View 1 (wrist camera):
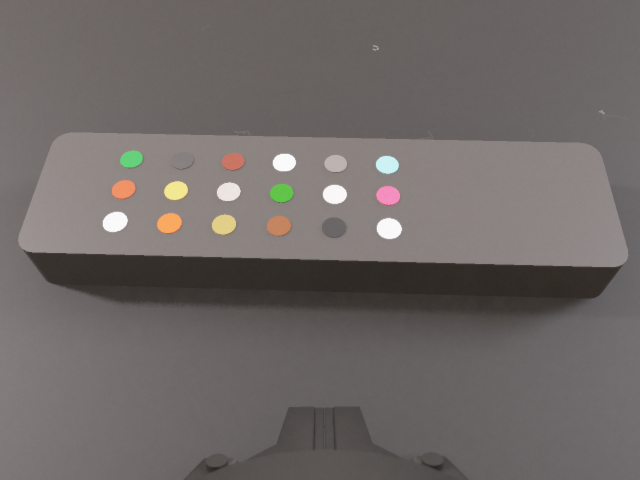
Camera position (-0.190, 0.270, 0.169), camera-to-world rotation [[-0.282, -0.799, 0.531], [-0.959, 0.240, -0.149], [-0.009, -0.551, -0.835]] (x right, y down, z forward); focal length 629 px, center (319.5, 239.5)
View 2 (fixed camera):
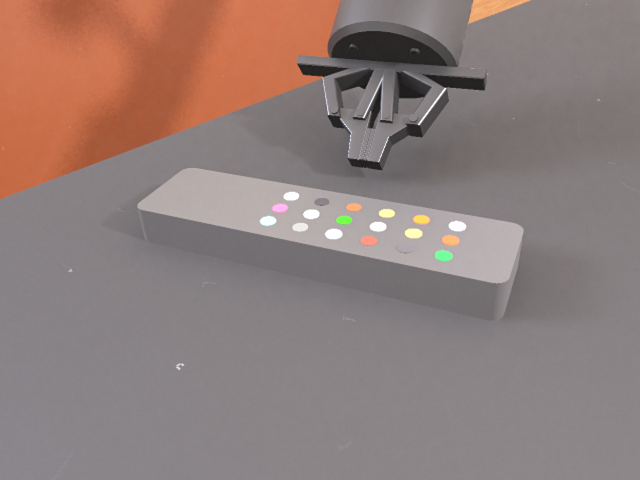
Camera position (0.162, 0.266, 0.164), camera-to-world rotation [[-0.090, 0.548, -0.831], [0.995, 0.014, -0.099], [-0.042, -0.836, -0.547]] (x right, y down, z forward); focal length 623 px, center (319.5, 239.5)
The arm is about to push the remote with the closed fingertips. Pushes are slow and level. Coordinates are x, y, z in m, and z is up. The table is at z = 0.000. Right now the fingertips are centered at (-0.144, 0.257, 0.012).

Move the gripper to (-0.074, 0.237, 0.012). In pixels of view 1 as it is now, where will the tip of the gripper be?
(320, 193)

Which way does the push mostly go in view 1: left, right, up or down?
up

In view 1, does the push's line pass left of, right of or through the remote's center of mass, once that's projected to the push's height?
Through it

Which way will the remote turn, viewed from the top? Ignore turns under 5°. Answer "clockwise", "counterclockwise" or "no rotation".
no rotation

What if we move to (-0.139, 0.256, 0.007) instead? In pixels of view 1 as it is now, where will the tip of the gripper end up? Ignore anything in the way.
(319, 414)

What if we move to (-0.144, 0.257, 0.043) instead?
(323, 381)

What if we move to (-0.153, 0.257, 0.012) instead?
(335, 462)

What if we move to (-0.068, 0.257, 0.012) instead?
(254, 193)
